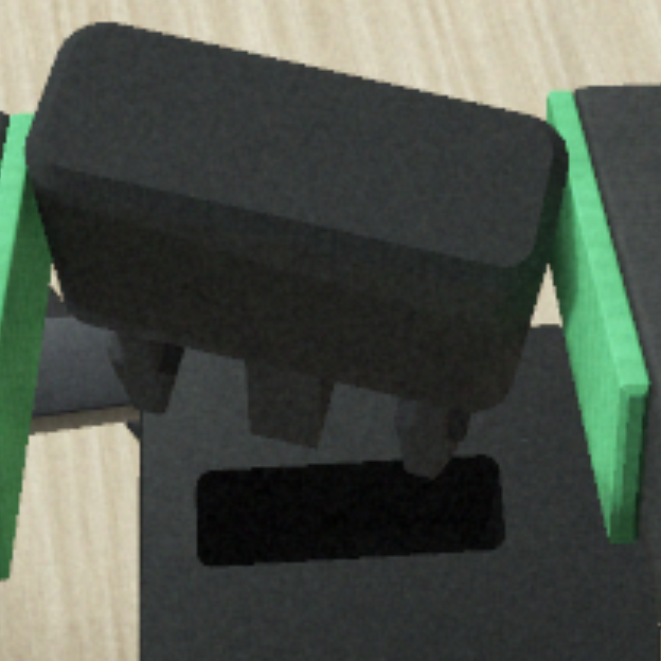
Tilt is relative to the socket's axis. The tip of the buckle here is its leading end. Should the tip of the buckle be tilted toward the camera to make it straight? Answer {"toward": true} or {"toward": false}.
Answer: {"toward": true}
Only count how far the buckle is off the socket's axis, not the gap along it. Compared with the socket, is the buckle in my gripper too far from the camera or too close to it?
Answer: It's too far from the camera.
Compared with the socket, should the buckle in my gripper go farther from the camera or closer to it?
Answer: It should go closer to the camera.
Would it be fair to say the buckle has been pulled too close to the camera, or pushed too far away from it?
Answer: pushed
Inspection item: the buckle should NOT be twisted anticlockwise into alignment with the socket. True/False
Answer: False
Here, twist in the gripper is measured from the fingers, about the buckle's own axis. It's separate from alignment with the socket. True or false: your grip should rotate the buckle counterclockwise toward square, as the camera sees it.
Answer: True
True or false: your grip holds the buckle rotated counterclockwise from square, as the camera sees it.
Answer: False
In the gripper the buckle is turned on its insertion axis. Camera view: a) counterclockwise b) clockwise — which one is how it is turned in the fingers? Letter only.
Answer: b
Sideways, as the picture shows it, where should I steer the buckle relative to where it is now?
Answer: Further right
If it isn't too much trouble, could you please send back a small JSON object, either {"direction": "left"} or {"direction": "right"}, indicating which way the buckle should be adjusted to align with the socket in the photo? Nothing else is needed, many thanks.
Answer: {"direction": "right"}
